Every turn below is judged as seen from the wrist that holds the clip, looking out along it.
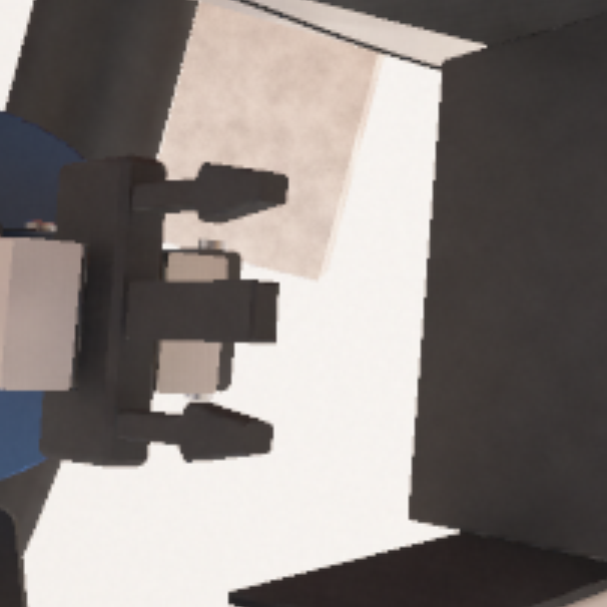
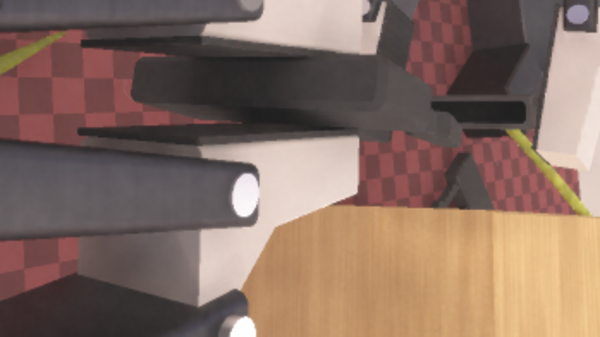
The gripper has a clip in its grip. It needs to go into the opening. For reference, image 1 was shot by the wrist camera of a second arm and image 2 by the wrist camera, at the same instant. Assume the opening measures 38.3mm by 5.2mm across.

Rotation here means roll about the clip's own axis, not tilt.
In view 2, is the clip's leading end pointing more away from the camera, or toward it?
away
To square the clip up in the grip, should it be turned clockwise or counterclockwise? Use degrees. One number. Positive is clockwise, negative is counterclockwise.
0
